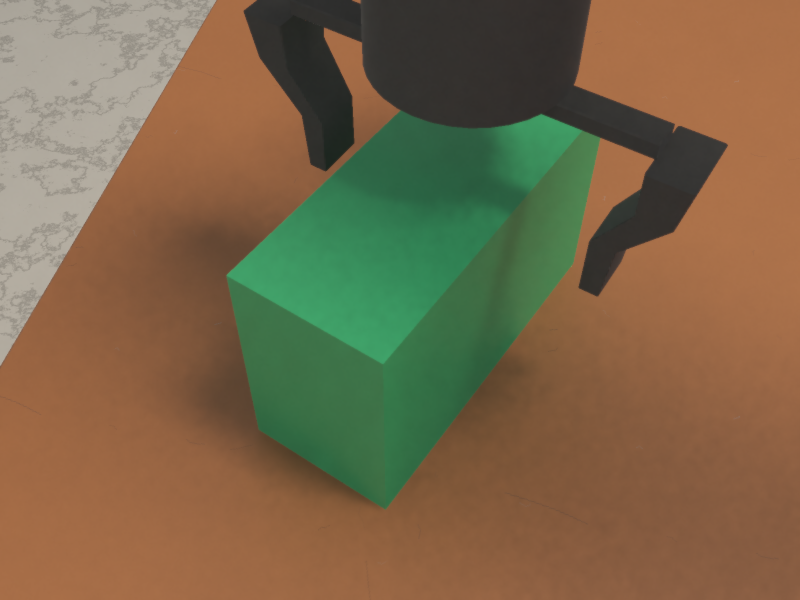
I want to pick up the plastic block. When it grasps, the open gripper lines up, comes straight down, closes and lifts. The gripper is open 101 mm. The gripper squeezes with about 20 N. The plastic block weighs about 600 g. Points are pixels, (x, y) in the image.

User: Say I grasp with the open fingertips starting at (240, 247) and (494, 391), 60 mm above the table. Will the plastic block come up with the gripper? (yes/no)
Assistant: yes
